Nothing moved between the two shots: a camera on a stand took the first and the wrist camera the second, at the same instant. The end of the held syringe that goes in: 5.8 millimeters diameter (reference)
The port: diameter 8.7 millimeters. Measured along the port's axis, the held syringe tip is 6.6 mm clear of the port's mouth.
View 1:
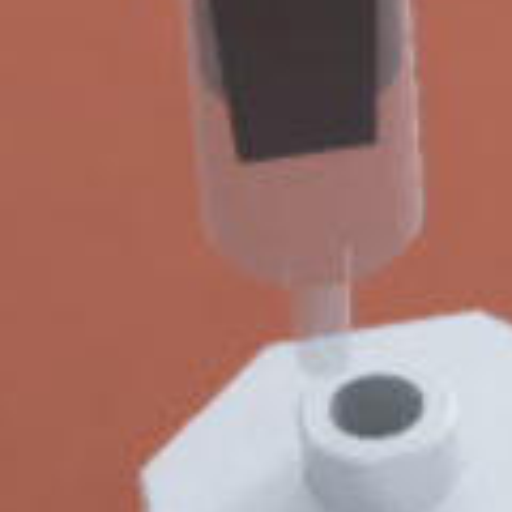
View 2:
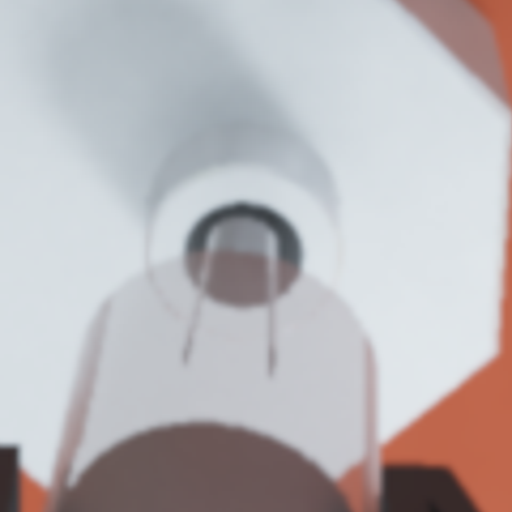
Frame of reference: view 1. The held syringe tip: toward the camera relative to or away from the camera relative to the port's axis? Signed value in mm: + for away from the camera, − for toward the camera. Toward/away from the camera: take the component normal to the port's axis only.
-0.5

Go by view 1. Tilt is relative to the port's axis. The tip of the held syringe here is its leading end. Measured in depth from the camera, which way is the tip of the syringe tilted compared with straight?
Away from the camera

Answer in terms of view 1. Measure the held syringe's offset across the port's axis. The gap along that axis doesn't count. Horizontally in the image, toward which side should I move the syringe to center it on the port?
The right.

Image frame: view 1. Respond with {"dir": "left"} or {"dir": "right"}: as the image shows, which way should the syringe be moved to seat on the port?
{"dir": "right"}
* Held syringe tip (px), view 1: (324, 360)
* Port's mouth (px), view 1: (376, 406)
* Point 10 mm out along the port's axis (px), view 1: (367, 322)
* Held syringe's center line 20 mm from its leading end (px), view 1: (311, 193)
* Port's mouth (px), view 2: (243, 255)
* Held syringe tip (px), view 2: (242, 246)
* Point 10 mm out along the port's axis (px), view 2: (242, 323)
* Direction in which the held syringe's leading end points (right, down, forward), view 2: [0.16, -0.46, 0.87]
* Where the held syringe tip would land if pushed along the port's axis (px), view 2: (242, 204)
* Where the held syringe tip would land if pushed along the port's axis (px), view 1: (331, 414)

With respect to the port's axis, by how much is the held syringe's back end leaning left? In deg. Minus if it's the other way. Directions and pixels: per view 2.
3

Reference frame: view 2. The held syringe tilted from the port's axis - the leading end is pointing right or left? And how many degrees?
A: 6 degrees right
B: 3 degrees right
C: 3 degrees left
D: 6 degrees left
B
